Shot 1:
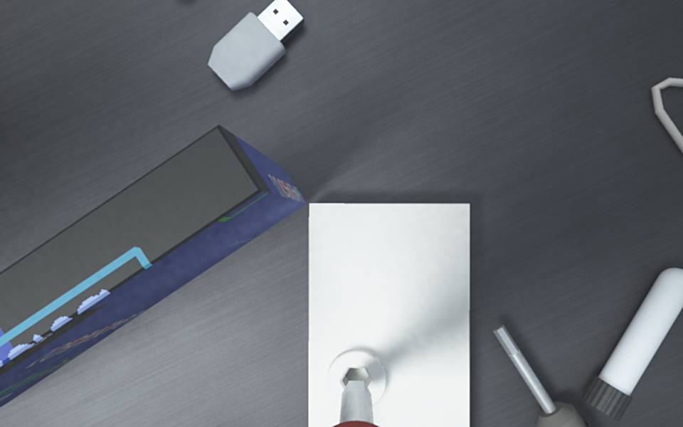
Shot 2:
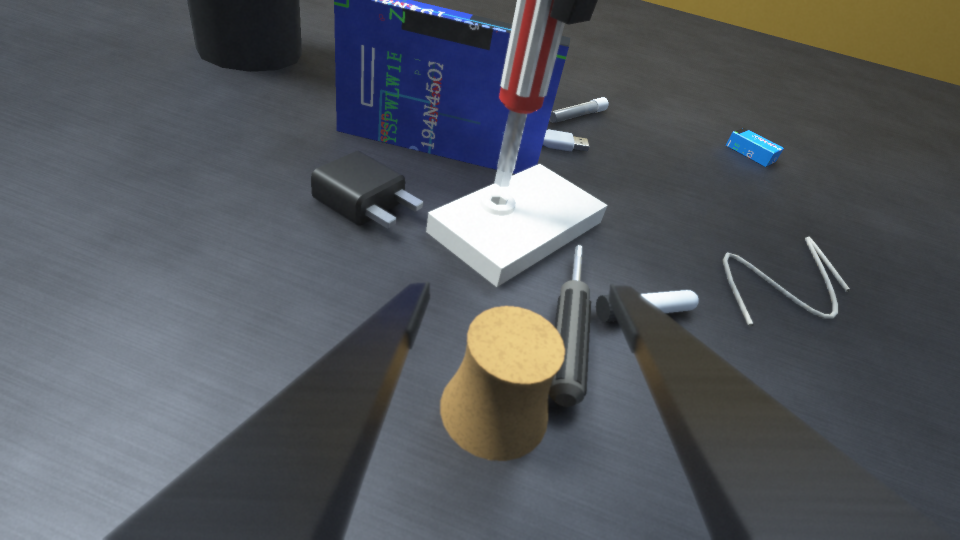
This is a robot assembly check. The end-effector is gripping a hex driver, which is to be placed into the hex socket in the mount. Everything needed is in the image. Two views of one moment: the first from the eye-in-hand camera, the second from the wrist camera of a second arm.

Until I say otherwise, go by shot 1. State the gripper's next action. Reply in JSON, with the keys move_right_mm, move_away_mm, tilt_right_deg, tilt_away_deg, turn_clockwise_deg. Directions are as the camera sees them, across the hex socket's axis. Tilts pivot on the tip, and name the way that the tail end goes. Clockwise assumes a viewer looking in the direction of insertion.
{"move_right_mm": 0.0, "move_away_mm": -0.2, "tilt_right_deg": 0, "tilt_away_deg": 0, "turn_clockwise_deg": 0}
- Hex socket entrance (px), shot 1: (356, 381)
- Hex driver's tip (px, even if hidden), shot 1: (356, 393)
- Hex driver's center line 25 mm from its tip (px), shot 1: (356, 426)
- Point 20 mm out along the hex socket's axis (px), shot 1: (356, 403)
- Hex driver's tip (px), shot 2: (502, 183)
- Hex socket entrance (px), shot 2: (498, 199)
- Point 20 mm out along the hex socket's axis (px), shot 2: (505, 168)
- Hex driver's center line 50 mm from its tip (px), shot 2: (521, 96)
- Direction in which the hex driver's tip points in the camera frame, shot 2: [-0.17, 0.73, 0.66]
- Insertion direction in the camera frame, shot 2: [-0.17, 0.74, 0.66]
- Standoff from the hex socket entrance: 10.8 mm
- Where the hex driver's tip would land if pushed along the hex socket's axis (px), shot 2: (498, 199)
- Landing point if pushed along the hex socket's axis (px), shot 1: (356, 382)
